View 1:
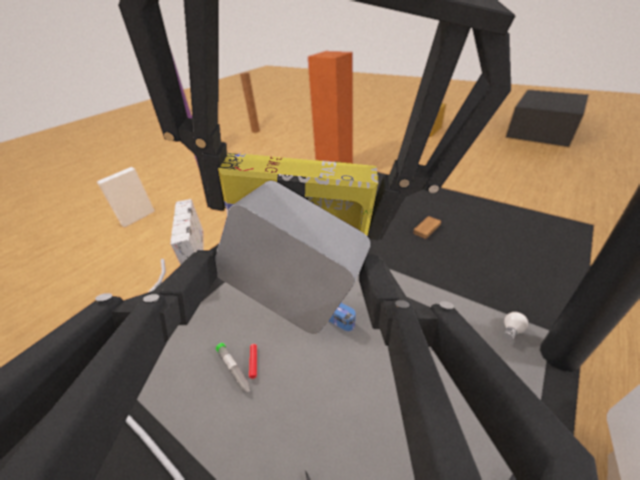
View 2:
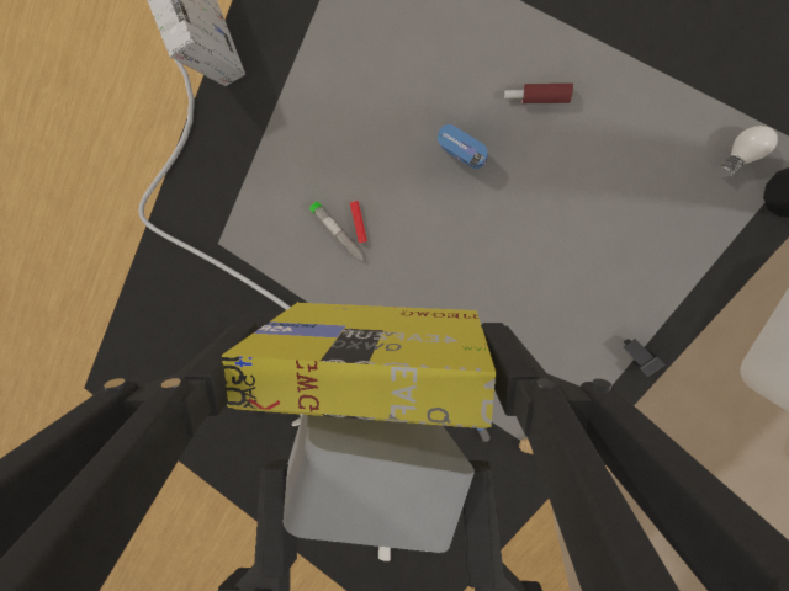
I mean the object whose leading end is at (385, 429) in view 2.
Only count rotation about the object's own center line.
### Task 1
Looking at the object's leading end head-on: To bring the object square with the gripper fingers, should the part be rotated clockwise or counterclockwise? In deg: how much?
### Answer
22° clockwise
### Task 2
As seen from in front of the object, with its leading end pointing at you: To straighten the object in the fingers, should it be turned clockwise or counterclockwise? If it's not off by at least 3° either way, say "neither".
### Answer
Clockwise
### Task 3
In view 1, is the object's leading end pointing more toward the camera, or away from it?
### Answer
Away
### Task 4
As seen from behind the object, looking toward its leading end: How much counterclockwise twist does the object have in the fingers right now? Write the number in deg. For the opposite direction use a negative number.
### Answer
-22
